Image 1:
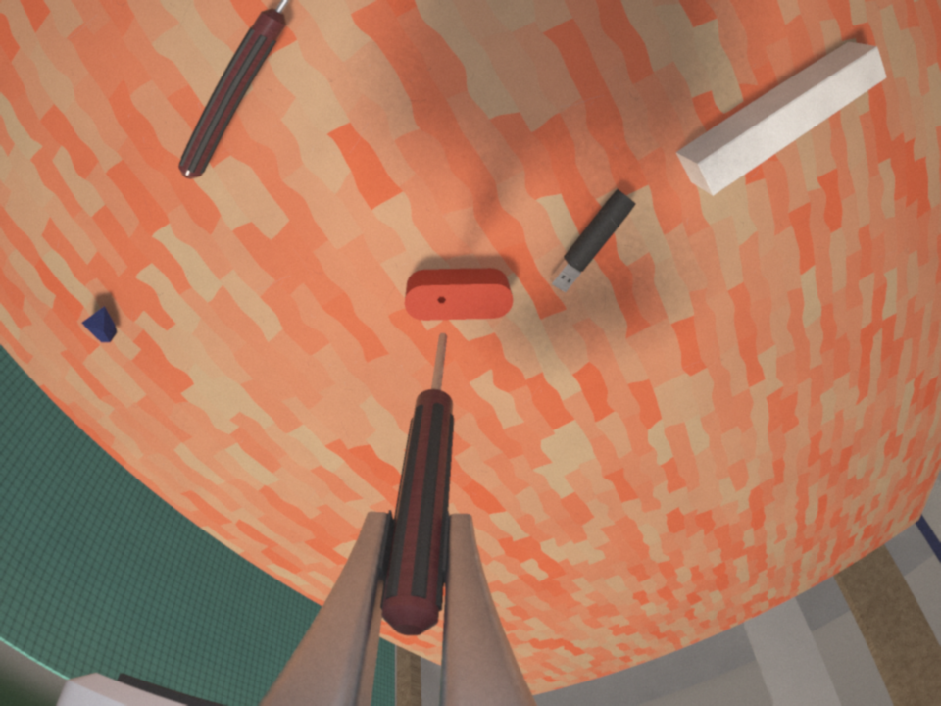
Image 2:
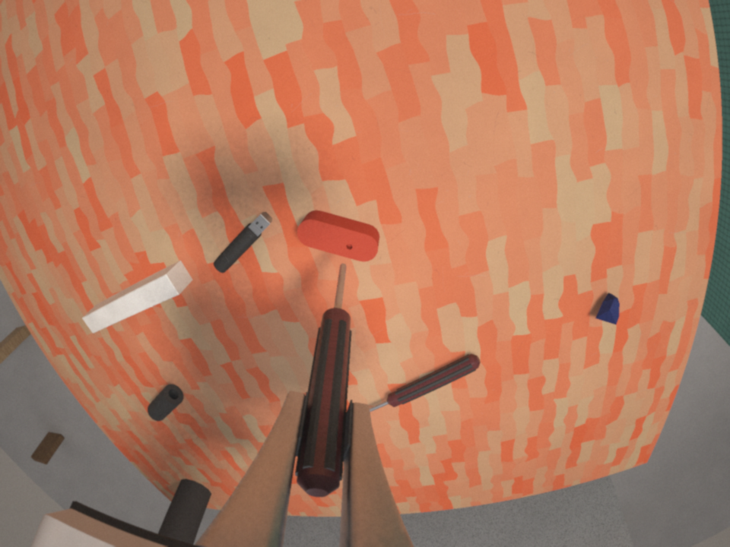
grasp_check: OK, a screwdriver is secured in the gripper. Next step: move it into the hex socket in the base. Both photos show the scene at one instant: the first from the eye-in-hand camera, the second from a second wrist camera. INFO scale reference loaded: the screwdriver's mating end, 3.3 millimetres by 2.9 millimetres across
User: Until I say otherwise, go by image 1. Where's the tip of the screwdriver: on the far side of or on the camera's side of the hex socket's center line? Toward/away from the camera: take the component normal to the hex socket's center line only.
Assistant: Far side

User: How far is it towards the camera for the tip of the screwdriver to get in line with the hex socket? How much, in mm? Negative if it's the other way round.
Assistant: 1.4

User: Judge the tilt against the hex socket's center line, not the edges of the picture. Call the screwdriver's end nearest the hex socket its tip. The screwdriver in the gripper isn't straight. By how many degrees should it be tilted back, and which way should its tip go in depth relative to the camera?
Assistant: 3°, tip toward the camera

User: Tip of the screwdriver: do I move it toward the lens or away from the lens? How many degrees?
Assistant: Toward the lens, 3°

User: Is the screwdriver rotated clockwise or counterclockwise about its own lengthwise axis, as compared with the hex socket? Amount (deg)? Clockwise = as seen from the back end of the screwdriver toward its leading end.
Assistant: Can't tell exactly from this view: probably between 11° clockwise and 23° counterclockwise. I'd look again from closer, or from another side.

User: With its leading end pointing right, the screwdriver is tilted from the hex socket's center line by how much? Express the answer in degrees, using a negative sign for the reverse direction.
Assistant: 5

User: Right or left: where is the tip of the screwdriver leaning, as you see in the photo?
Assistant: right
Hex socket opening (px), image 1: (441, 299)
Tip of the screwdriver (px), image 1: (443, 335)
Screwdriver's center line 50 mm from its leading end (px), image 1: (431, 423)
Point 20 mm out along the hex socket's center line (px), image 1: (442, 325)
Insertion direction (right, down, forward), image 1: [-0.08, -0.57, 0.82]
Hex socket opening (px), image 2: (349, 246)
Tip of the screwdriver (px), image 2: (343, 265)
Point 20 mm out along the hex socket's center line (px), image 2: (344, 263)
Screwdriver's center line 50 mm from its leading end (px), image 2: (334, 334)
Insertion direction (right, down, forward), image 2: [0.08, -0.47, 0.88]
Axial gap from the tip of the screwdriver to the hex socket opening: 25.3 mm
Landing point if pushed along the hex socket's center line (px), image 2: (349, 244)
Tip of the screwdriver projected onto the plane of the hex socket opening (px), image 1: (442, 302)

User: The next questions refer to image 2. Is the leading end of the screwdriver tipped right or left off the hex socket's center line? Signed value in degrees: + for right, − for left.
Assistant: -5

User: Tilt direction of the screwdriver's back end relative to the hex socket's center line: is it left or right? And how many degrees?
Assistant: Right, 5°
